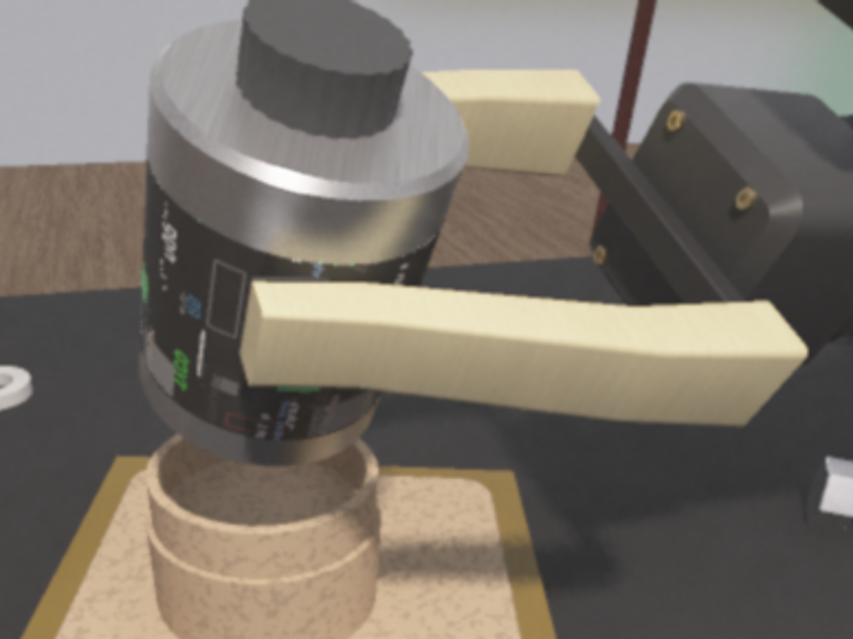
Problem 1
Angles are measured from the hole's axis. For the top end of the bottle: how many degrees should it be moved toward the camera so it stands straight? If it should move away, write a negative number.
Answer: -19°
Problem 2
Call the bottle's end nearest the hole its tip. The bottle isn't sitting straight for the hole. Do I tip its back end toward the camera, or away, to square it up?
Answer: Away
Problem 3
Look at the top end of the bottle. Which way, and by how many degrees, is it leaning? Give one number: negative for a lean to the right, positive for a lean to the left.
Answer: -10°
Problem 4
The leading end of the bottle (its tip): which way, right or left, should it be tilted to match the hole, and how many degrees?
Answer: Right, 10°
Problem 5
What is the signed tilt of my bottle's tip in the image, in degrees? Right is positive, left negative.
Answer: -10°
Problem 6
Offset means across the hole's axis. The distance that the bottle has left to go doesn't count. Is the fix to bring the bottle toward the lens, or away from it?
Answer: Away from the lens, 15.1 mm.
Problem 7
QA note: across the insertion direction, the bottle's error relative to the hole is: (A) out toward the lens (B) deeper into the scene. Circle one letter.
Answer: A
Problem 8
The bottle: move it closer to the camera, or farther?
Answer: Farther
